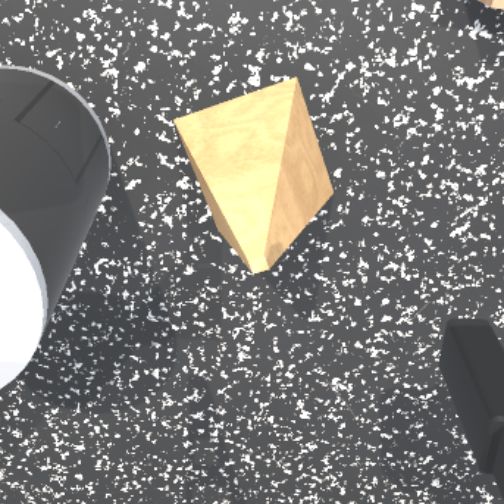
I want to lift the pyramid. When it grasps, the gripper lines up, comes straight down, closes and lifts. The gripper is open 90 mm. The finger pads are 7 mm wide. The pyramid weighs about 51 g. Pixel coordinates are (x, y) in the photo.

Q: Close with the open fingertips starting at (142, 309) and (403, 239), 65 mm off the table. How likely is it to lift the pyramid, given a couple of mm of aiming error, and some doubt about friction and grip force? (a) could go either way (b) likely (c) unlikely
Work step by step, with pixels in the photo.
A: Way in: clear.
Between the pads: nothing. They close 5 mm to the side of it.
Answer: c
